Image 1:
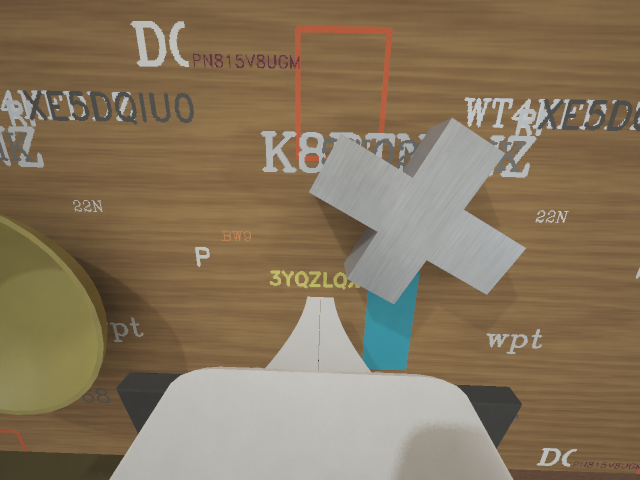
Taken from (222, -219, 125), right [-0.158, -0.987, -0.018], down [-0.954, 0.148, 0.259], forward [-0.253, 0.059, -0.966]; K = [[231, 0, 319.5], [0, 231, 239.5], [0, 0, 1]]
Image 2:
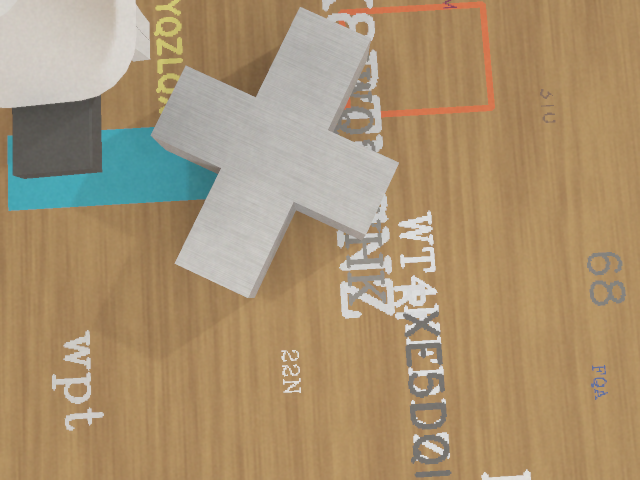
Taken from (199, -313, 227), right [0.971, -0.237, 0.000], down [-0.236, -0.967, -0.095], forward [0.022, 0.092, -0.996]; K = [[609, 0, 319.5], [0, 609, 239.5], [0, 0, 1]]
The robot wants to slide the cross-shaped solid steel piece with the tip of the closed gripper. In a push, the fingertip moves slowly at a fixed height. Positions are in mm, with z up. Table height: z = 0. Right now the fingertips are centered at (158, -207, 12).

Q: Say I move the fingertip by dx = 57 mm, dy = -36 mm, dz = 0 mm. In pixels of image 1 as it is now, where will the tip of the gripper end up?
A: (377, 184)

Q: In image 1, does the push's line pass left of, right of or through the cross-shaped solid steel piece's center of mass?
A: Left of it

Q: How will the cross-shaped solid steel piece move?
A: It slides, and turns clockwise by about 35° (seen from above).
